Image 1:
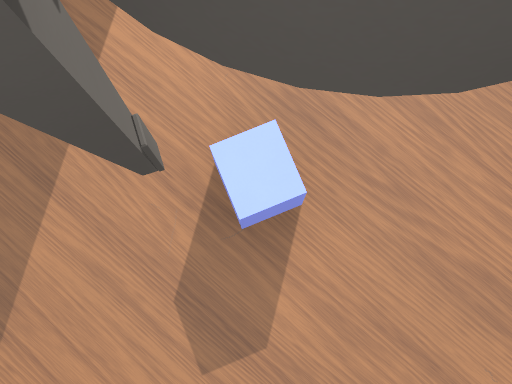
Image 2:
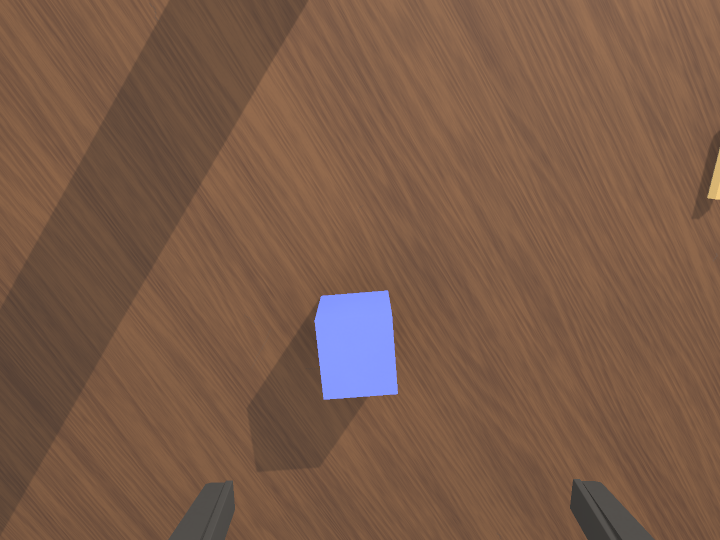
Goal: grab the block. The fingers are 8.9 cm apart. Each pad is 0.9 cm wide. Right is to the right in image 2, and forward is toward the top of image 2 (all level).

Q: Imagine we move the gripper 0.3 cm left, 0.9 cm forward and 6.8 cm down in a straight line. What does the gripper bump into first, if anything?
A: Nothing
